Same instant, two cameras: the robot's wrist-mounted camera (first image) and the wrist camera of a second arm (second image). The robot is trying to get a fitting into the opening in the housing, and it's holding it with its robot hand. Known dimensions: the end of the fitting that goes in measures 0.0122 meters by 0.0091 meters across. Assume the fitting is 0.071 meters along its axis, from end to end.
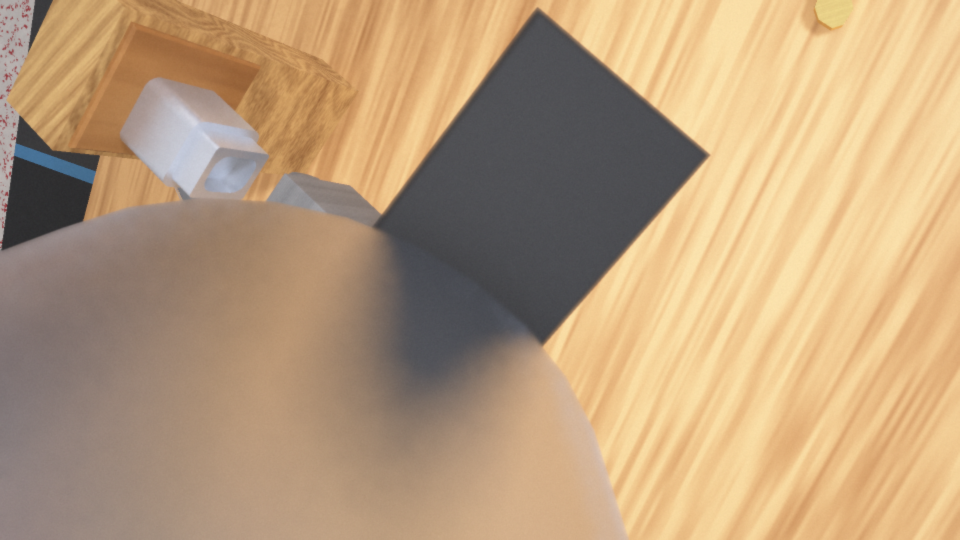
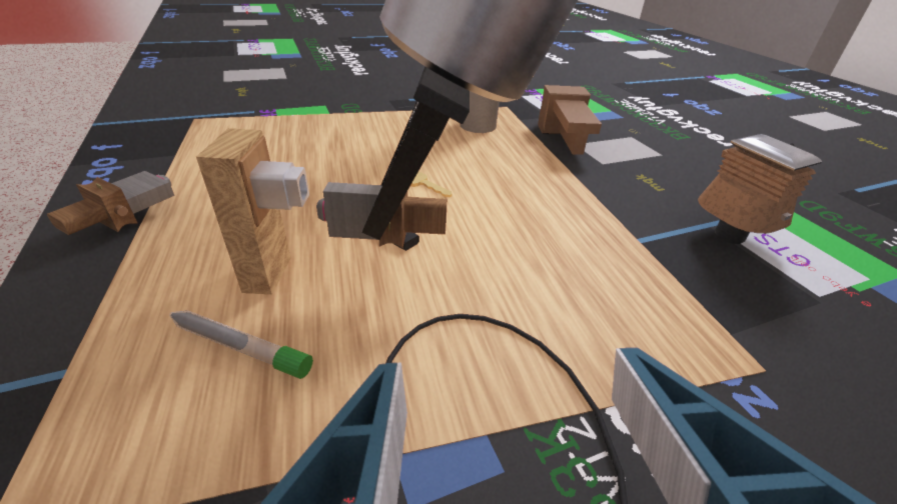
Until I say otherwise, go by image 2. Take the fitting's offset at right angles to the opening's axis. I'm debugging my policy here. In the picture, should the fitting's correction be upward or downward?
Upward
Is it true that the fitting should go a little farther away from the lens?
No
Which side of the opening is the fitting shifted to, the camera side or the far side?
The far side, 10.2 mm.
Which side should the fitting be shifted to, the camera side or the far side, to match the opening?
The camera side, 10.2 mm.
